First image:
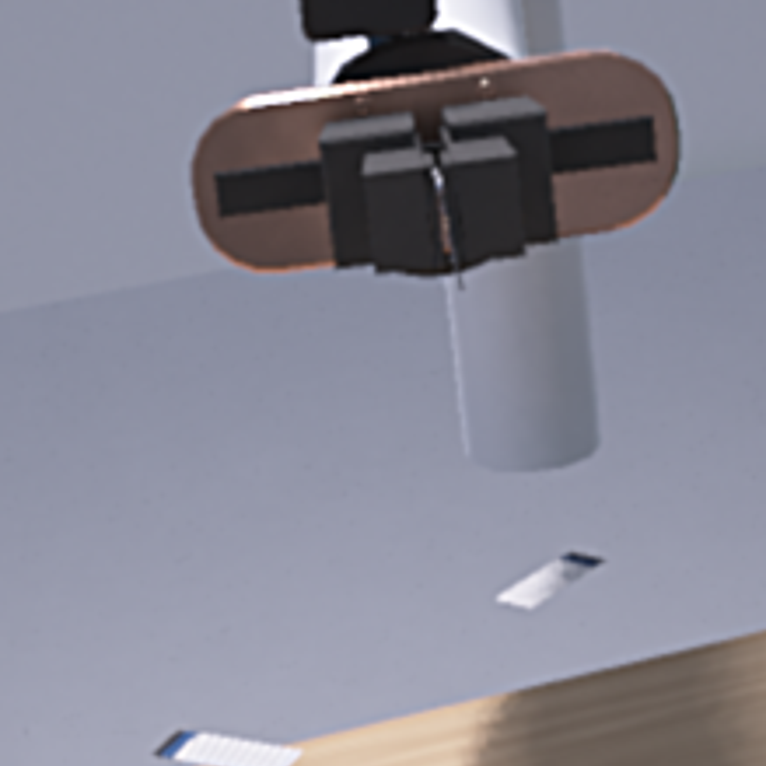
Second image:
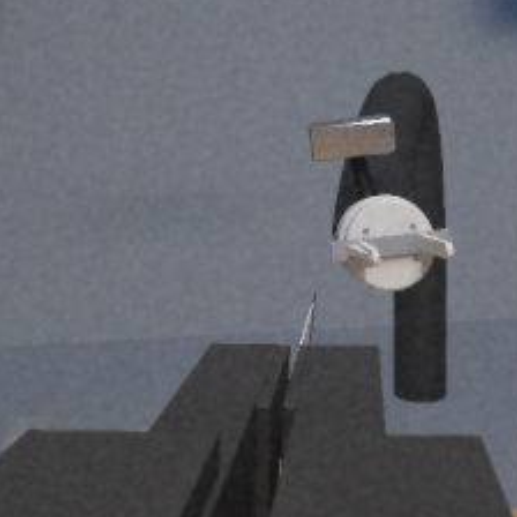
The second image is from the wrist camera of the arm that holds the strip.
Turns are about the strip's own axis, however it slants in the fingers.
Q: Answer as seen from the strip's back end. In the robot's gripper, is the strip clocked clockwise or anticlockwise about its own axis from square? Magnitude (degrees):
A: Clockwise, 5.4 degrees
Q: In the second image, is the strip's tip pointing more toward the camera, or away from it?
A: Away
